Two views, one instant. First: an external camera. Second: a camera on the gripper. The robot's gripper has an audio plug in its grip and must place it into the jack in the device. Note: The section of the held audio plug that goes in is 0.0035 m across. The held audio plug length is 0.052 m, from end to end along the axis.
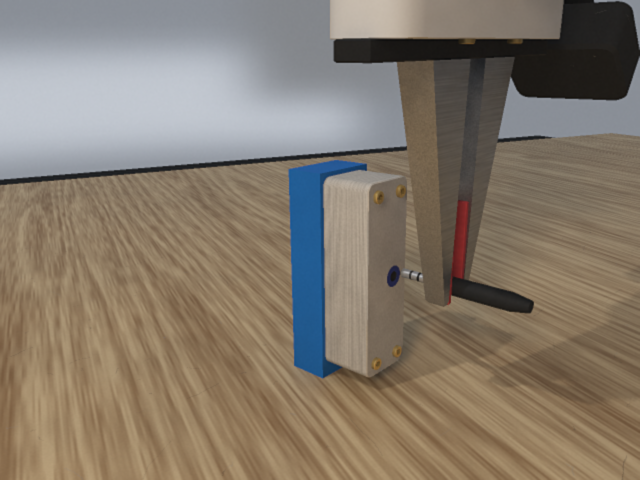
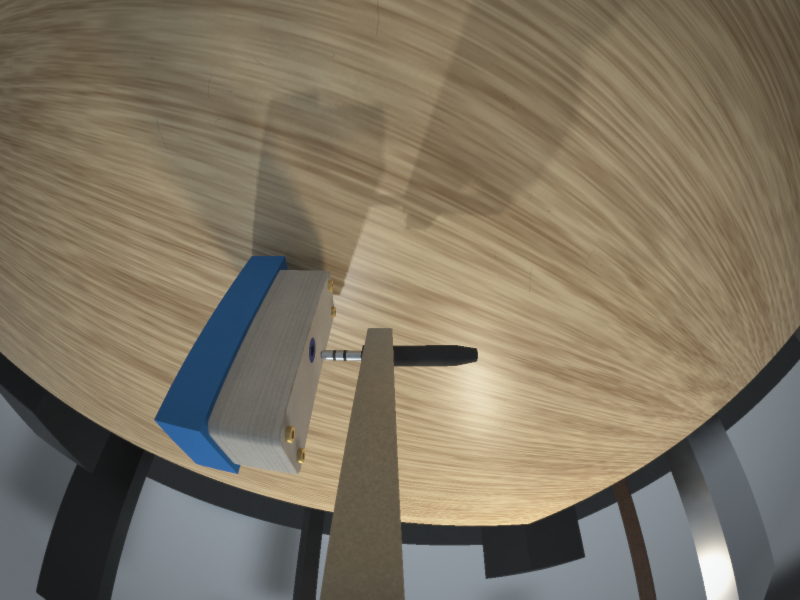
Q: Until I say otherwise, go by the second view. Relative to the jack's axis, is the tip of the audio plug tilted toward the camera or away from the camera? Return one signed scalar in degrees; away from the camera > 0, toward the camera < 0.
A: 0

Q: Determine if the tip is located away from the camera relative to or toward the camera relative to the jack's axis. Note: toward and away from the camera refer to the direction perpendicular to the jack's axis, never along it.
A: toward

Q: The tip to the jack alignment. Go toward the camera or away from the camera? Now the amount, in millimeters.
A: away, 1.9 mm
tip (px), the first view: (402, 272)
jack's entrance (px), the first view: (393, 276)
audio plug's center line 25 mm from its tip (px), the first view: (459, 287)
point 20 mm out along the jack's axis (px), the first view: (437, 287)
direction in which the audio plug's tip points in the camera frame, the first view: [-0.76, -0.19, 0.62]
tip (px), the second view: (321, 354)
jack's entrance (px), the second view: (312, 350)
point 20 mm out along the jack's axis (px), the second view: (370, 353)
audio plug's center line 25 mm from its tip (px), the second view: (396, 356)
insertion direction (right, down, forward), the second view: [-1.00, -0.03, -0.02]
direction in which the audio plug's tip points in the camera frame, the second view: [-1.00, 0.00, -0.01]
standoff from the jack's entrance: 3.7 mm
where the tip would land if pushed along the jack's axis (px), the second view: (310, 354)
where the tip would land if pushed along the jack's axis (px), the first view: (394, 270)

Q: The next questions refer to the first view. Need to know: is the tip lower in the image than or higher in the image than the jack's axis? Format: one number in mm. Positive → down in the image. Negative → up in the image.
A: -2.3

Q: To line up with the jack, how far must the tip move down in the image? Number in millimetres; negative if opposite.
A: 2.3
